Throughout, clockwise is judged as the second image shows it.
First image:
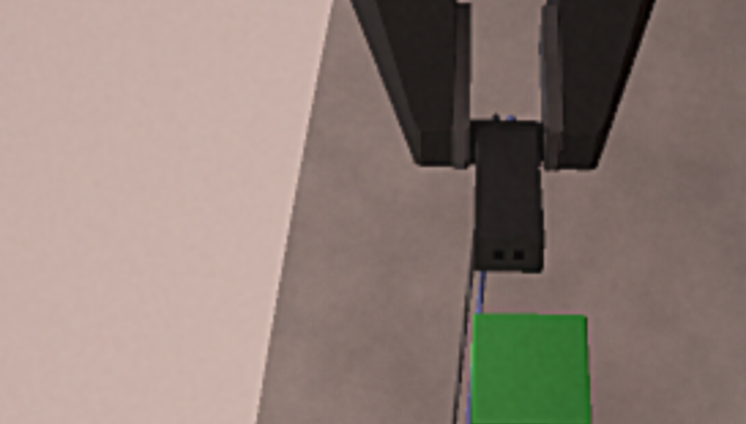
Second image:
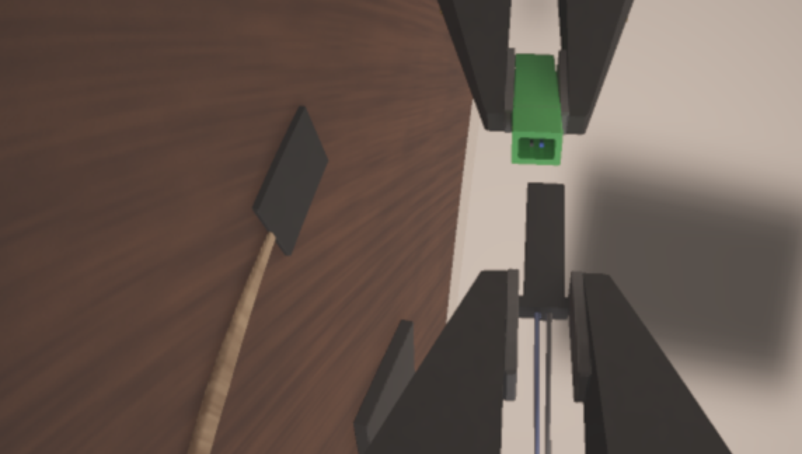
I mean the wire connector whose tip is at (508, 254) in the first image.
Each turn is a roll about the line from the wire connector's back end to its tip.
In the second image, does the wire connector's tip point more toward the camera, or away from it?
away
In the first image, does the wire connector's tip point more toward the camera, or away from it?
toward
